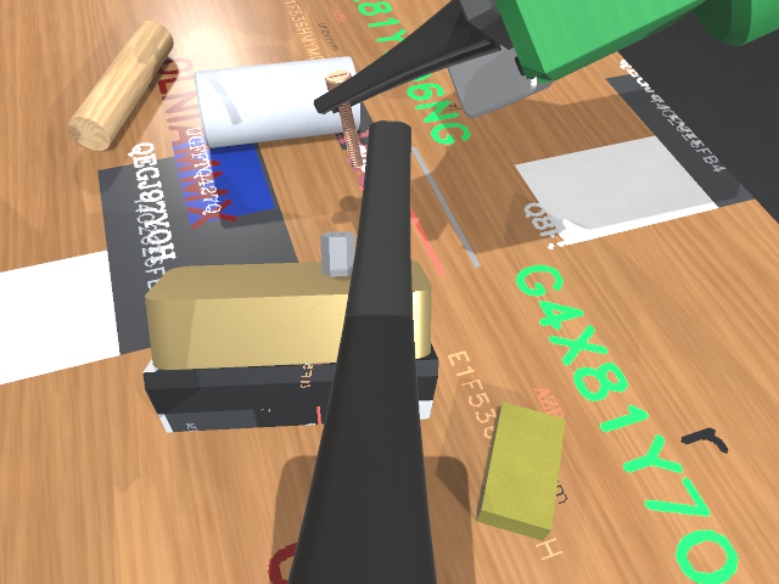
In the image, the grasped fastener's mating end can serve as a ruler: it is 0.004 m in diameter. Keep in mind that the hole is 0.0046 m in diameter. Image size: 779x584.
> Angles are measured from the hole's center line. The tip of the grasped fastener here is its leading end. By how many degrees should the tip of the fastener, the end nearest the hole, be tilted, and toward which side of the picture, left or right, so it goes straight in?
10° to the left

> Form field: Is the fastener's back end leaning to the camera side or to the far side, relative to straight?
The back end leans 27° to the camera side.

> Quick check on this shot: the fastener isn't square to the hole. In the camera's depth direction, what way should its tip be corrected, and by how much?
Toward the camera, 27°

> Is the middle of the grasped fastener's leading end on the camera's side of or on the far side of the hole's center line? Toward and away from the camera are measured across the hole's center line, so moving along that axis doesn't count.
far side

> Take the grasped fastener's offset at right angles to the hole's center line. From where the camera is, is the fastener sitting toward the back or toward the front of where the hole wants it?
back

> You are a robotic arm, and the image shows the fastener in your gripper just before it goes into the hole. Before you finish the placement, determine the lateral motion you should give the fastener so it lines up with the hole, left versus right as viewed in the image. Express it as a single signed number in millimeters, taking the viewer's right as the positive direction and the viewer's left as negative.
-7 mm

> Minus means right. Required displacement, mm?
7 mm
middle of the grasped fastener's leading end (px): [357, 165]
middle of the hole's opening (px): [337, 234]
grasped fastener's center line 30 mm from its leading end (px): [338, 76]
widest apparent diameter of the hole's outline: 14 px
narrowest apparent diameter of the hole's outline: 3 px
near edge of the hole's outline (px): [337, 235]
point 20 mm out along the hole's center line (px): [335, 171]
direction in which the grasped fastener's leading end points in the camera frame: [0.15, 0.71, 0.69]
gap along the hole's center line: 21 mm
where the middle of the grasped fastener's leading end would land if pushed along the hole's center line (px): [358, 231]
